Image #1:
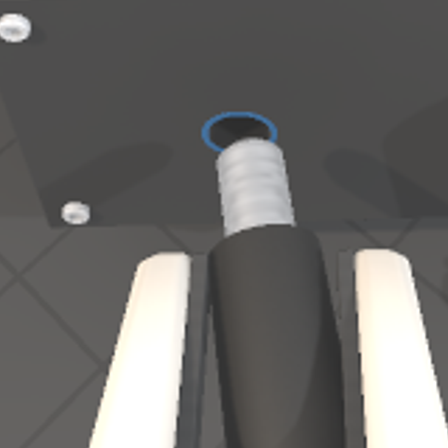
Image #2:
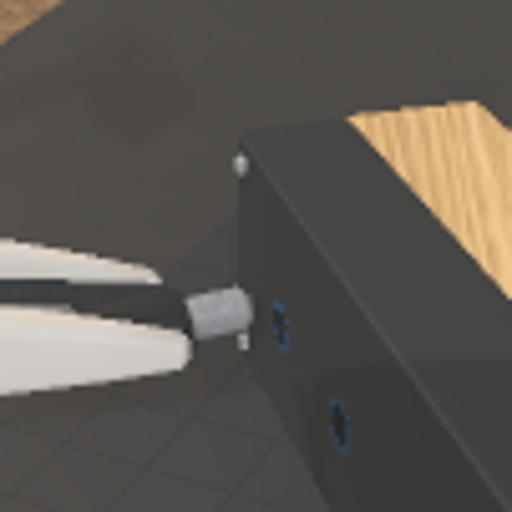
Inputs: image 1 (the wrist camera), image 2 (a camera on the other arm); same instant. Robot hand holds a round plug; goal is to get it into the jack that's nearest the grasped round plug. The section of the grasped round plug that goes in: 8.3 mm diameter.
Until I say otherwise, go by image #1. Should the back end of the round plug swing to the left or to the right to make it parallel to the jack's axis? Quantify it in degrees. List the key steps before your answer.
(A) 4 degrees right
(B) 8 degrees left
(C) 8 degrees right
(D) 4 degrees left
Tip at (248, 151)
30 mm back along its center line: (285, 399)
If it were straight, that would be at (243, 403)
The difference has a component of 42.0 px to the right
At about 9.5 px/mm, that's 42.0 / 9.5 = 4.4 mm
Its back end leans asin(4.4 / 30) = 8° that way, so its tip points to the left
So: B
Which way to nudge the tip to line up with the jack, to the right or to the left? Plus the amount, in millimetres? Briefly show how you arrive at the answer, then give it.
Tip at (248, 151), jack at (239, 133)
Gap along the axis ≈ 7.5 mm
Pushed straight in, it lands at (249, 101)
Its miss has a component of 9.4 px to the right
Scale that way ≈ 7.46 px/mm
Offset = 9.4 / 7.46 = 1.3 mm
So: 1.3 mm left
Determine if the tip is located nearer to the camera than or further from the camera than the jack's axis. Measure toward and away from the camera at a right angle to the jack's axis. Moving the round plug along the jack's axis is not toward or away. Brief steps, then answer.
Image #1: tip at (248, 151), jack at (239, 133)
Image #2: tip at (247, 306), jack at (280, 327)
Let g be the gap along the axis, d the offset away from image #1's camera, and s the offset to the right in image #1
s ≈ 1.3 mm
In image #1 it looks 2.1 mm out along the axis: 0.83 g + 0.55 d = 2.1
In image #2 it looks -5.2 mm across the axis (down is positive): 0.79 d + 0.61 s = -5.2
Solving: g = 7.6 mm, d = -7.6 mm
So: Nearer
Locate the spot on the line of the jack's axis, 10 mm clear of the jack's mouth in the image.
(237, 201)
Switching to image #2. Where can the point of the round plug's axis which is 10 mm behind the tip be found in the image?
(200, 317)
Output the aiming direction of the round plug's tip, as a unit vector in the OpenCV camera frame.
[0.86, -0.21, 0.45]
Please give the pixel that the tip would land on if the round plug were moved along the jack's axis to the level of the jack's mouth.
(283, 300)
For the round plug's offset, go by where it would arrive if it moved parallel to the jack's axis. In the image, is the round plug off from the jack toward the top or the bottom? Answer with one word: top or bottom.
top
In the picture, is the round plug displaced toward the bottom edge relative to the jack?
No
